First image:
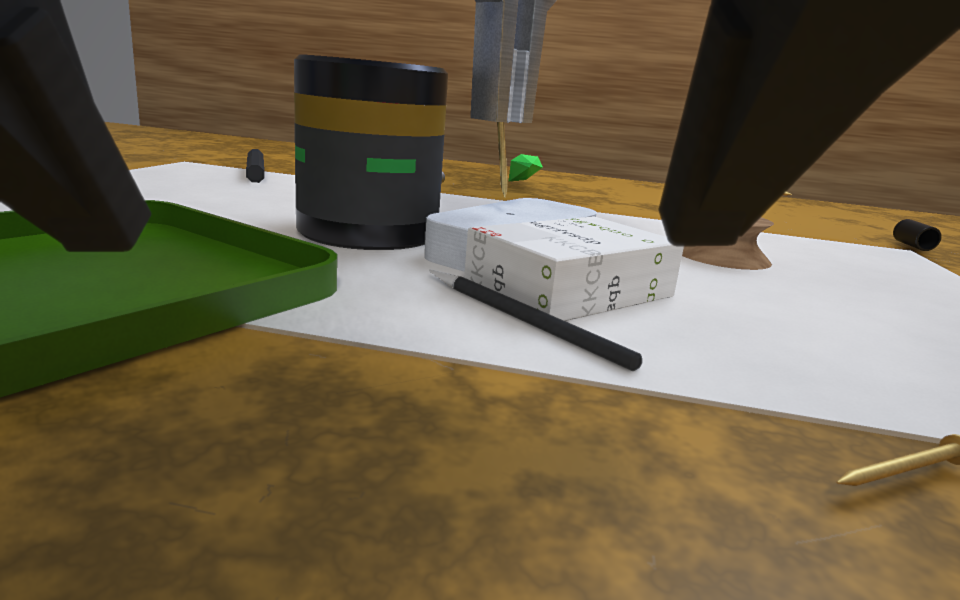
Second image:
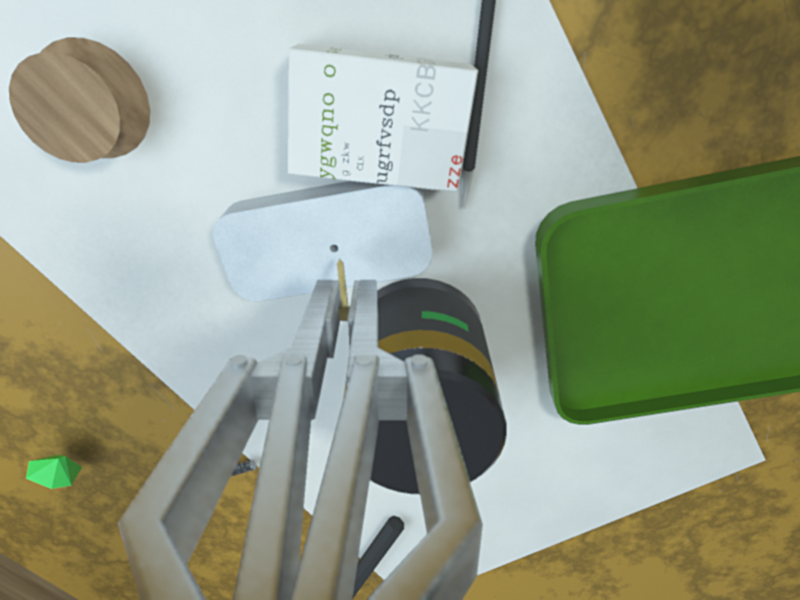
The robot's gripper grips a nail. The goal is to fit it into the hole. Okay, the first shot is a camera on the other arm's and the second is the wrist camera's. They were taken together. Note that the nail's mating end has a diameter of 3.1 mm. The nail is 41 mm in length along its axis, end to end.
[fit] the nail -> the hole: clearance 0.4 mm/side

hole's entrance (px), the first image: (510,213)
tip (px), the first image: (505,197)
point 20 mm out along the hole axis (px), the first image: (515,168)
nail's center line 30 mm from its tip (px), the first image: (500,127)
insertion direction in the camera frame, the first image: [-0.09, 0.94, 0.33]
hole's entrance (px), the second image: (334,248)
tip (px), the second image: (339,258)
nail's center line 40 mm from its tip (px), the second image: (345,313)
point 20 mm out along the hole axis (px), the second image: (328,268)
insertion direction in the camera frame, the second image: [0.00, -0.49, 0.87]
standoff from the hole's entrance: 7 mm
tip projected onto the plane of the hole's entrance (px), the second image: (341,251)
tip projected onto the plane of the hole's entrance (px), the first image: (503,213)

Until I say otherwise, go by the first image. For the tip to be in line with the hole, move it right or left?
right

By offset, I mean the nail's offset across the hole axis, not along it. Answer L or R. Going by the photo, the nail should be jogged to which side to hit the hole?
R

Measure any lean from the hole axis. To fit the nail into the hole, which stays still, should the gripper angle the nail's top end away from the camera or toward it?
Angle the top end 3 degrees away from the camera.

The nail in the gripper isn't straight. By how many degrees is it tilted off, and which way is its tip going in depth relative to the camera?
3°, tip away from the camera

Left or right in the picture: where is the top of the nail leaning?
Left

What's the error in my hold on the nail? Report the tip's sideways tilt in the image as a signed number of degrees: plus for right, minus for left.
9°

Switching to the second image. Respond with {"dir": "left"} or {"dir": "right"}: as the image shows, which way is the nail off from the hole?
{"dir": "right"}

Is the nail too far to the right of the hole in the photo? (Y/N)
Y
